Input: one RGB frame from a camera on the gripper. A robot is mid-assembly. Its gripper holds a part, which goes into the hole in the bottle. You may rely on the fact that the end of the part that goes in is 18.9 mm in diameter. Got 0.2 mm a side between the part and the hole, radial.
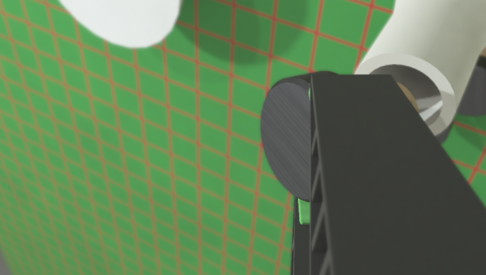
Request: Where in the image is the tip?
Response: (391, 114)

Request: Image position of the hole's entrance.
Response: (400, 98)

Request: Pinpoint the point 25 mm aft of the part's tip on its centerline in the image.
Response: (307, 137)

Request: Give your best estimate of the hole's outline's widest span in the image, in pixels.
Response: 83 px

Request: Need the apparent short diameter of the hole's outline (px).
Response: 63 px

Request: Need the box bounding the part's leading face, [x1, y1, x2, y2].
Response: [366, 80, 419, 148]

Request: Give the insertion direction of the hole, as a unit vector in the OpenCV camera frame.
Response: [0.49, -0.60, 0.63]

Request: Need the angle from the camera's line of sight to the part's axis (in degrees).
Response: 44.2°

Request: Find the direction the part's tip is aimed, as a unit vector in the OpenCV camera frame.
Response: [0.84, -0.21, 0.51]

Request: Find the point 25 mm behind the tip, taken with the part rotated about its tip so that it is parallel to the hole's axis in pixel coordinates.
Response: (353, 186)

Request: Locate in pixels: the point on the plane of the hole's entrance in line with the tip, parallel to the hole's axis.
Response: (400, 98)

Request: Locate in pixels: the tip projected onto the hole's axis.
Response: (392, 115)

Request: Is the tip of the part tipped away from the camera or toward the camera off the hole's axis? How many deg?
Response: away, 7.4°

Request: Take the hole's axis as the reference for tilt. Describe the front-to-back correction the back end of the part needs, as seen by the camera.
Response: Leaning away from the camera
